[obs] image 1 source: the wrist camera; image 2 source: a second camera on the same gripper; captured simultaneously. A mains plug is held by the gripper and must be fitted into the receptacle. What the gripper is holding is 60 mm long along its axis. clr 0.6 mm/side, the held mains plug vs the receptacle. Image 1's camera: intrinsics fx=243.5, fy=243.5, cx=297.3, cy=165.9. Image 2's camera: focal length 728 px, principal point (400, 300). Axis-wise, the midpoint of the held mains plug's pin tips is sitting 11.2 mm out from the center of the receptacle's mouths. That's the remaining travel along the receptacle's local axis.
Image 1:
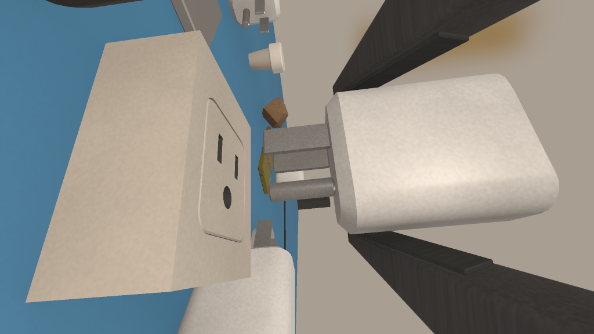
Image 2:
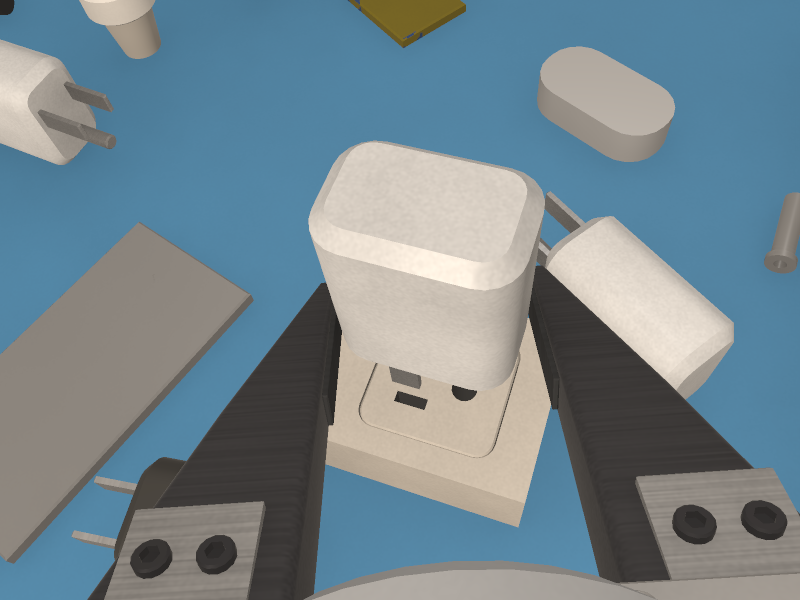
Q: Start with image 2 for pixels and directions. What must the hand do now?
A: It's lined up and straight, so slide it straight in.
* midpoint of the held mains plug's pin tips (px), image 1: (269, 171)
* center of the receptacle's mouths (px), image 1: (228, 176)
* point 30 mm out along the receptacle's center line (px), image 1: (340, 164)
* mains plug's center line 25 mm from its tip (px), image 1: (365, 161)
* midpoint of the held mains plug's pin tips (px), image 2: (438, 363)
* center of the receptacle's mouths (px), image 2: (440, 382)
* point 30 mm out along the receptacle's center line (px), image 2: (435, 322)
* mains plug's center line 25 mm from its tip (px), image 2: (433, 309)
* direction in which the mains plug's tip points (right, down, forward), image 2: [0.08, 0.49, 0.87]
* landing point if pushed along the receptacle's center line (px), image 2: (439, 383)
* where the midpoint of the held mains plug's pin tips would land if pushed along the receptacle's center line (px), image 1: (227, 175)
